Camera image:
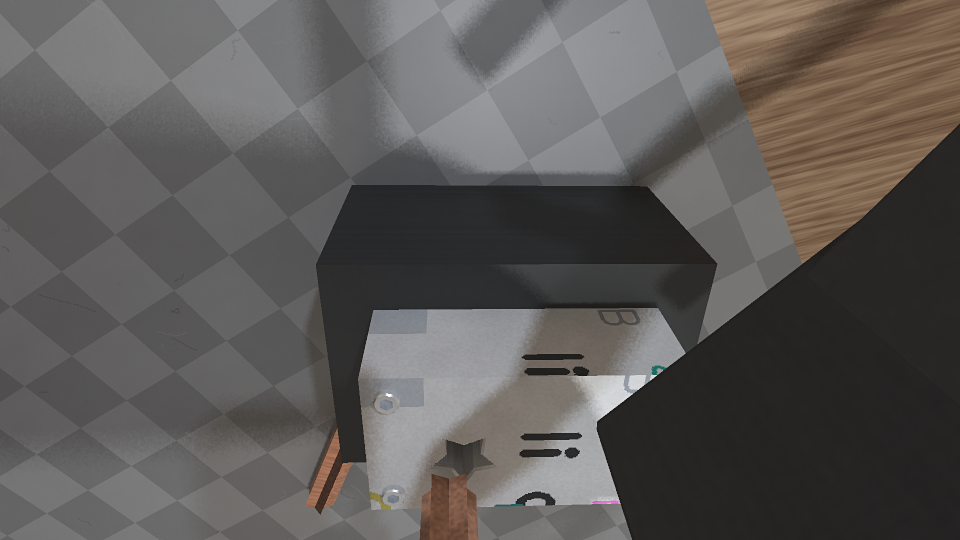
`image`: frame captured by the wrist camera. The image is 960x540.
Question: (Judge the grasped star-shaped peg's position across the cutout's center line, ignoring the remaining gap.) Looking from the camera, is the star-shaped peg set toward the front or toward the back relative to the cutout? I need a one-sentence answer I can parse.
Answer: It is set toward the back.
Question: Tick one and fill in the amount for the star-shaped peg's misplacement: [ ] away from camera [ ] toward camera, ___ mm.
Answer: Away from camera, 4.3 mm
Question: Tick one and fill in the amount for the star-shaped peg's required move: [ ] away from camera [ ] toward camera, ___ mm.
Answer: Toward camera, 4.3 mm
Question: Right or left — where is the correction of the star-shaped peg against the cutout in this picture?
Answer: Right
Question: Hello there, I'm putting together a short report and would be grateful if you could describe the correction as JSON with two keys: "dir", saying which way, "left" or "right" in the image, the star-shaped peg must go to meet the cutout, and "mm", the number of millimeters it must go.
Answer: {"dir": "right", "mm": 3.4}
